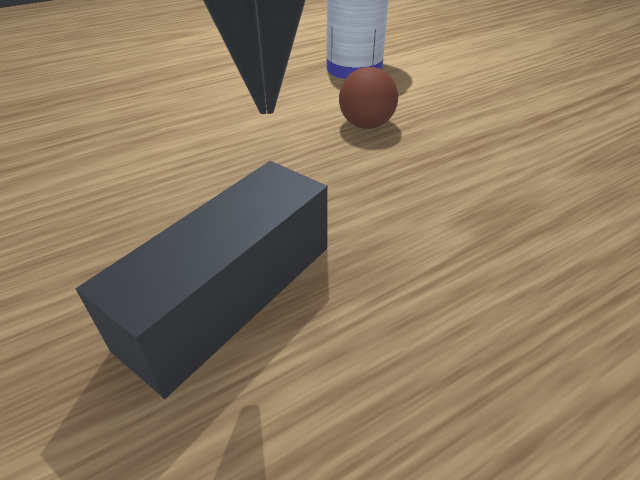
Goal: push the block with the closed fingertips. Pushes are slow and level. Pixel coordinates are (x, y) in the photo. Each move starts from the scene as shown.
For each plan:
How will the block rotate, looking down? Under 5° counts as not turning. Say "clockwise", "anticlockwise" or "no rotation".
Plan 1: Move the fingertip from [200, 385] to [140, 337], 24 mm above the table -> clockwise
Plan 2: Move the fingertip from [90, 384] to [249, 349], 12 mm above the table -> anticlockwise
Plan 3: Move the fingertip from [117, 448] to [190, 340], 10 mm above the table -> no rotation
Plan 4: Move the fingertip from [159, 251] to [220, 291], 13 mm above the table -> anticlockwise
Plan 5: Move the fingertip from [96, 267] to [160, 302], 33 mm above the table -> anticlockwise
